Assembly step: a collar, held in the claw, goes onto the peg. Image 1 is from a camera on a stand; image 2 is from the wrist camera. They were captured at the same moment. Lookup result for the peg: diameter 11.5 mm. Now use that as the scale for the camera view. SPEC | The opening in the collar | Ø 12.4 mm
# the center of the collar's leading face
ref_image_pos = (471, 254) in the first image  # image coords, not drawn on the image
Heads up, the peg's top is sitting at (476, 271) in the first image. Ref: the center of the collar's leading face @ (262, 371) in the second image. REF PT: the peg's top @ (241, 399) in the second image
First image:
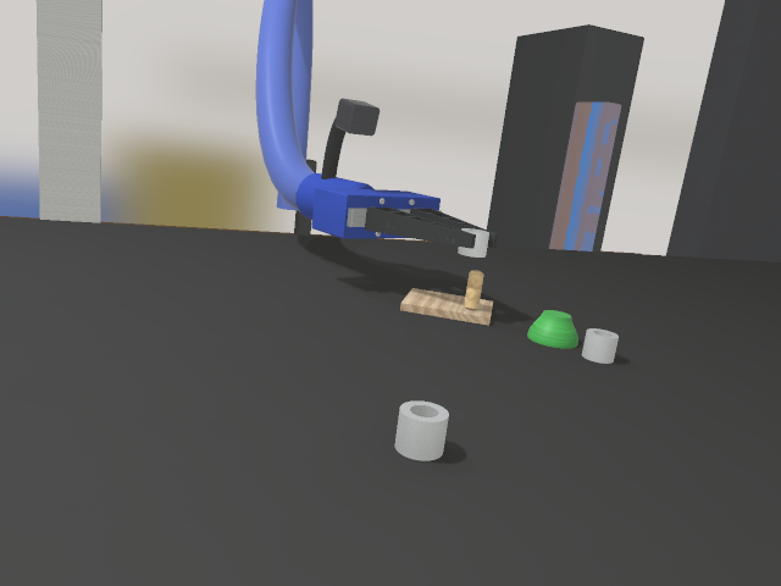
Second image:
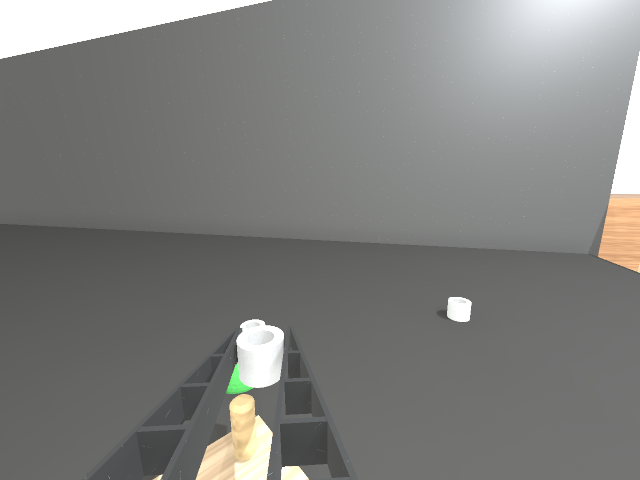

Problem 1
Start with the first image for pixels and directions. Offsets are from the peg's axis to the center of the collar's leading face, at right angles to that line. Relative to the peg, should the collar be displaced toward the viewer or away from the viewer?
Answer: Away from the viewer

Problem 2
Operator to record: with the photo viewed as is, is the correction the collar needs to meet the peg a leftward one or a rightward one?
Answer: Rightward

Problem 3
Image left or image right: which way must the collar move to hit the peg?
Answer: Image right
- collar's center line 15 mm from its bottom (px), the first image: (474, 235)
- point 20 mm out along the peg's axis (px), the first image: (480, 245)
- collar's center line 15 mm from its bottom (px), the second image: (261, 343)
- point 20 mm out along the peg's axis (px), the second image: (238, 362)
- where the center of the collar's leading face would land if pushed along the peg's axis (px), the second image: (264, 396)
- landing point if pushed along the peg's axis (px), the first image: (468, 272)

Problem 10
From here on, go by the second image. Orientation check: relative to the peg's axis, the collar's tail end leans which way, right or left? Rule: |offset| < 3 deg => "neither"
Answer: neither

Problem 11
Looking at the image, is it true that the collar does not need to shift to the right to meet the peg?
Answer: Yes

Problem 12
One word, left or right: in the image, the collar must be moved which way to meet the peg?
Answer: left
